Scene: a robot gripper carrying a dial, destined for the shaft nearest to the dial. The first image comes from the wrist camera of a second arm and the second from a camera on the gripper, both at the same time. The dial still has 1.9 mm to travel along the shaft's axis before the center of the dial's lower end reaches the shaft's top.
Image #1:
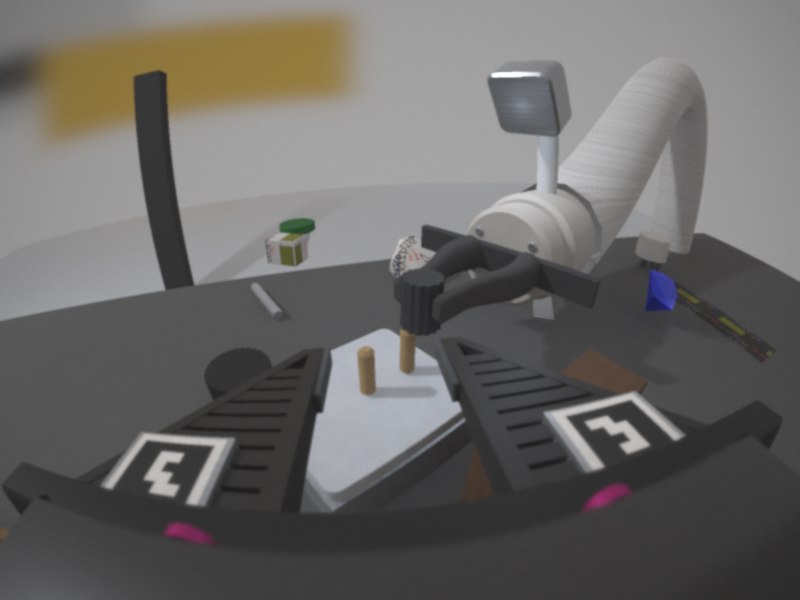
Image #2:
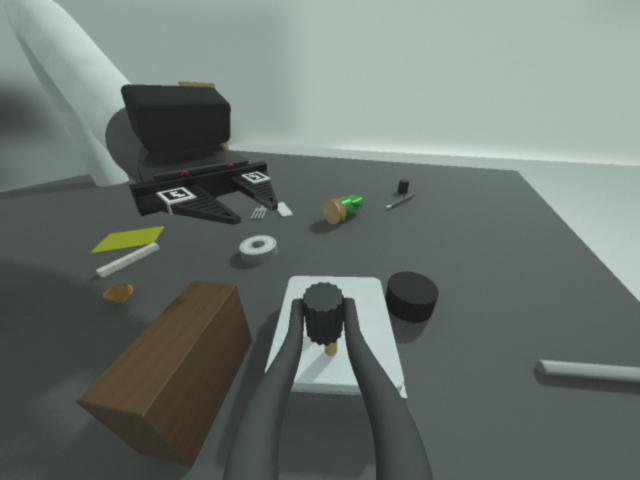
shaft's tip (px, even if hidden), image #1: (408, 328)
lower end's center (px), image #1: (420, 324)
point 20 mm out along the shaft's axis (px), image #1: (409, 288)
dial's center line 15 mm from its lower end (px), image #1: (422, 294)
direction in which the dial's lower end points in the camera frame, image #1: [-0.01, 0.89, 0.46]
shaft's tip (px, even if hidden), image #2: (330, 324)
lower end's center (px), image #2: (324, 329)
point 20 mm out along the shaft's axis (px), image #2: (330, 296)
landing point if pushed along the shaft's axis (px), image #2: (324, 331)
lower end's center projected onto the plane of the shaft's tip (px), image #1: (420, 328)
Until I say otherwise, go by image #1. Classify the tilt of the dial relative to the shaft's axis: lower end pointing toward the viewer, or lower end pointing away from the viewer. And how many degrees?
0.3 degrees away
